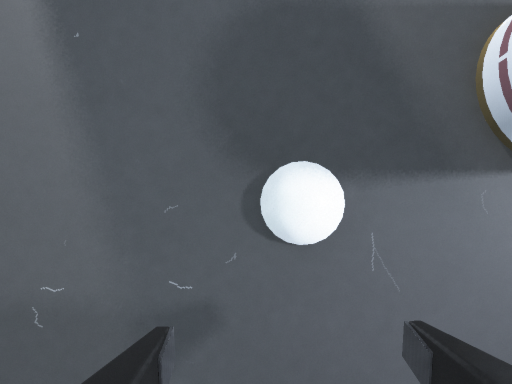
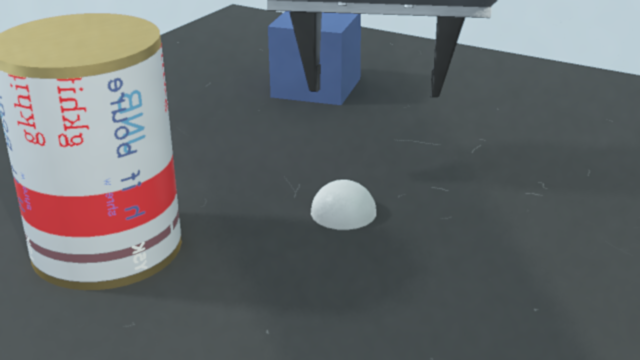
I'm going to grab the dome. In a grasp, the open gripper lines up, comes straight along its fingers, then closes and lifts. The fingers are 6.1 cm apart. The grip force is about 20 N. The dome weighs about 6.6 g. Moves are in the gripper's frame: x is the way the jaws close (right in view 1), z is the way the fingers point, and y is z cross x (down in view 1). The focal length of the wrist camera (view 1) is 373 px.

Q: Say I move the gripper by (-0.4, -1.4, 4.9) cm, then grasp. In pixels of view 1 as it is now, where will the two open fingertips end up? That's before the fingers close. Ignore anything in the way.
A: (186, 238) and (342, 235)

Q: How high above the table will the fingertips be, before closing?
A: 0.9 cm

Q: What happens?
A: A finger catches its edge, and pushes it aside.
